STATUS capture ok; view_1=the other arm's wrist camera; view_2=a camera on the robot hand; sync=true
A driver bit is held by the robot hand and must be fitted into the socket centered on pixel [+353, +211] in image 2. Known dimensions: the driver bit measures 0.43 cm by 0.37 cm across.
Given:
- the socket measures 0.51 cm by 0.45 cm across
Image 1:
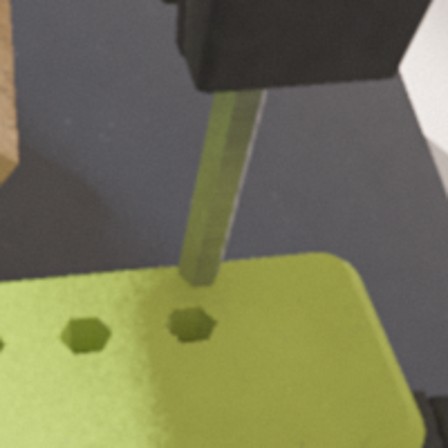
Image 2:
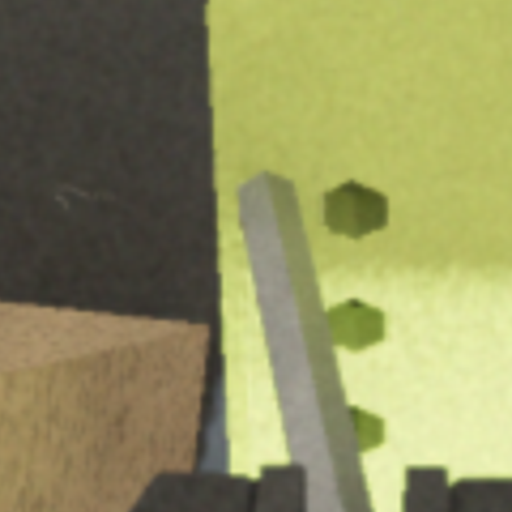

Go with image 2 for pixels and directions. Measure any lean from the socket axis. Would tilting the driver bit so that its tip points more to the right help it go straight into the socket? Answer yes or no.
yes
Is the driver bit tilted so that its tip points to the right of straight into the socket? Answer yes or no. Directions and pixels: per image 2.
no
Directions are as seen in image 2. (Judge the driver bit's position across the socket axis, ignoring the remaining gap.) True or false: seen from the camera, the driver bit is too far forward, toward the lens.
True
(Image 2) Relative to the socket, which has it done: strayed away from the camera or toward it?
toward
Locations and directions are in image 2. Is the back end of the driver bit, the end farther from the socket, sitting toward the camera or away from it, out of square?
Toward the camera
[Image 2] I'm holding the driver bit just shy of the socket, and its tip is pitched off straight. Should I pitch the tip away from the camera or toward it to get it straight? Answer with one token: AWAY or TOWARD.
TOWARD
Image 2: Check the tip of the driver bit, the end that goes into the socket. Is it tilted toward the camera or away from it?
Away from it
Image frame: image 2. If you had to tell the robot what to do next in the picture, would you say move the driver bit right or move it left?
I'd say move it right.
